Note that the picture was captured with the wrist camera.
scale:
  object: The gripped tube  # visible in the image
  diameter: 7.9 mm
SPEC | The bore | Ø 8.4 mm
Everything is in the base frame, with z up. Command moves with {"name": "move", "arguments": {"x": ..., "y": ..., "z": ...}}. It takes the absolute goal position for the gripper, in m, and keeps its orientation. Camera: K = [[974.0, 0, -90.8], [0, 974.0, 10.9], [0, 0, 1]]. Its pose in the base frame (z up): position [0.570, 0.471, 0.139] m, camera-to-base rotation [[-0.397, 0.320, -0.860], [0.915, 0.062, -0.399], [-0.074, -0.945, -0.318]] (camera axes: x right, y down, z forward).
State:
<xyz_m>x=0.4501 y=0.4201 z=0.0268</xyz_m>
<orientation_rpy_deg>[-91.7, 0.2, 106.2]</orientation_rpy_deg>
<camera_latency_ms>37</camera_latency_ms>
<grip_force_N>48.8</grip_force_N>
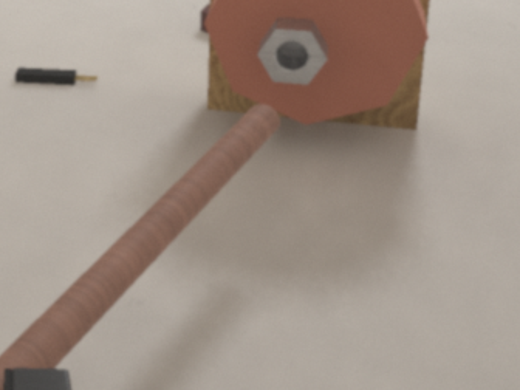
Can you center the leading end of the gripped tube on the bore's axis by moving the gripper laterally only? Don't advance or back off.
{"name": "move", "arguments": {"x": 0.4501, "y": 0.4243, "z": 0.0296}}
